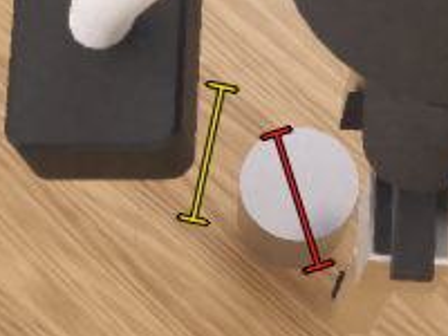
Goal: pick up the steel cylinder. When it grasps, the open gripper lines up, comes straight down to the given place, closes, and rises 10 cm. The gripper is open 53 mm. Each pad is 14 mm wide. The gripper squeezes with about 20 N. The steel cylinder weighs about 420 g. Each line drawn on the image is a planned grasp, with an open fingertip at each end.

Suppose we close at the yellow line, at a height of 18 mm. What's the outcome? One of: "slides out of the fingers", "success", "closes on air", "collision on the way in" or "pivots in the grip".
closes on air
